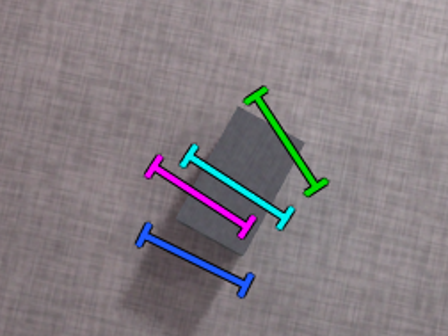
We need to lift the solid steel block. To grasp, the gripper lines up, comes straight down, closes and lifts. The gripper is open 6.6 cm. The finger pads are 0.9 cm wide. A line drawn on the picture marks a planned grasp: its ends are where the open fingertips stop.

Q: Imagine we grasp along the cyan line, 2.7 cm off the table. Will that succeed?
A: Yes
